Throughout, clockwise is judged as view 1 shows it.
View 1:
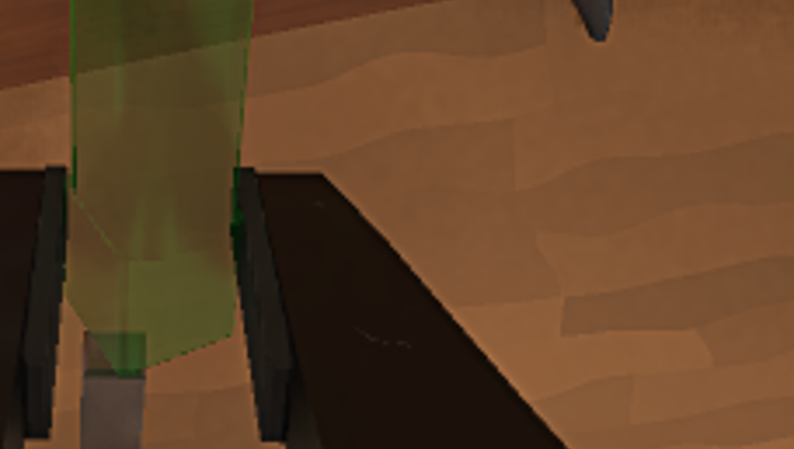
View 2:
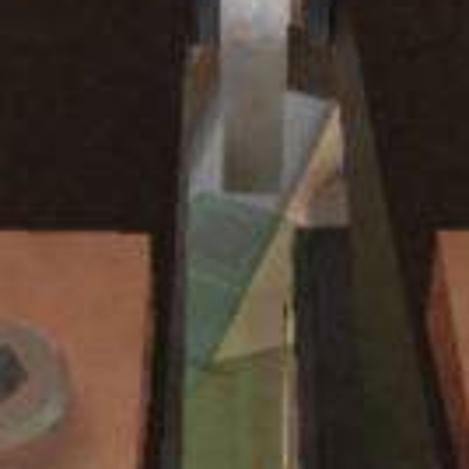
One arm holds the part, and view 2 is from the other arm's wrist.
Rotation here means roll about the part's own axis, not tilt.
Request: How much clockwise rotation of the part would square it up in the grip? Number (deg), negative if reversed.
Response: 28
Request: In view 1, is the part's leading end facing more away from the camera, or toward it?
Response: Away
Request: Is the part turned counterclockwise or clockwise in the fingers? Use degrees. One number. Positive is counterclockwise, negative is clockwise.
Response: 28
